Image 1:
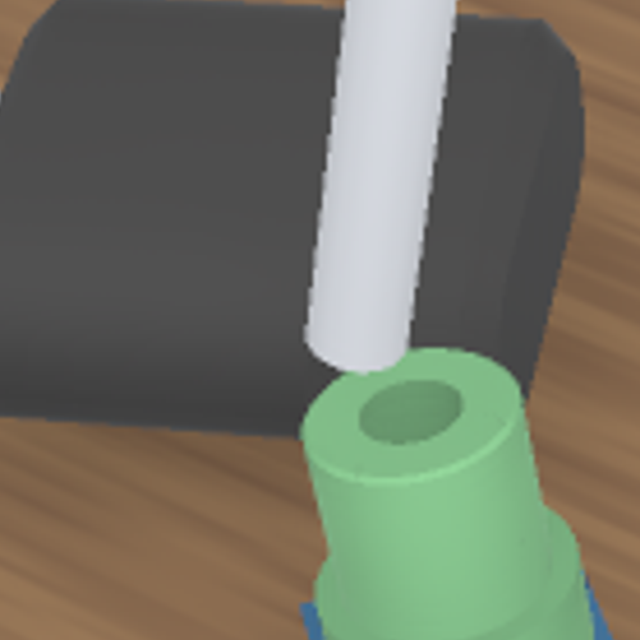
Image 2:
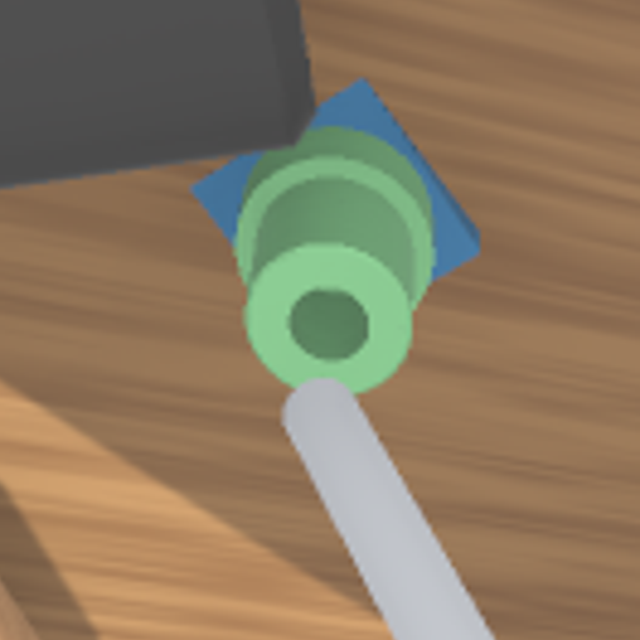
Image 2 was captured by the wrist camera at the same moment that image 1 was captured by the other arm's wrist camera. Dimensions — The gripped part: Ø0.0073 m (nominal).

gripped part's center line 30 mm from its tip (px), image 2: (408, 575)
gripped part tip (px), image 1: (356, 339)
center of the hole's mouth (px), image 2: (329, 324)
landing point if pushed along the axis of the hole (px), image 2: (323, 363)
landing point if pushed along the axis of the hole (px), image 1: (381, 445)
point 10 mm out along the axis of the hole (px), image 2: (325, 375)
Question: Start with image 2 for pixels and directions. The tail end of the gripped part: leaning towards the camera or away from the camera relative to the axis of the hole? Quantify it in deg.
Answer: towards, 4 deg
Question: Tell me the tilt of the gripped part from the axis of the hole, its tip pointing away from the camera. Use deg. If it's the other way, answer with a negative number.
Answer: 4
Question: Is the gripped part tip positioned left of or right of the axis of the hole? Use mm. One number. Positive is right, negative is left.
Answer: -0.2
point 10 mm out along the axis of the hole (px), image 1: (386, 301)
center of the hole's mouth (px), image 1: (410, 411)
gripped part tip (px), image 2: (319, 412)
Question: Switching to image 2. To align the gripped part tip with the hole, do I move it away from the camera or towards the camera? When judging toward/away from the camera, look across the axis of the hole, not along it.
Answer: towards
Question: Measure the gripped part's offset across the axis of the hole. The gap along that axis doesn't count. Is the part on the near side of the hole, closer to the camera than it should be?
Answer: No
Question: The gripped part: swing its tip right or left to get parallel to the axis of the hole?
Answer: right
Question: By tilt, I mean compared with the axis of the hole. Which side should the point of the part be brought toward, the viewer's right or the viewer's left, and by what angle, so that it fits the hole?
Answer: The viewer's right, 17°
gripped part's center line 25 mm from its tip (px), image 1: (394, 53)
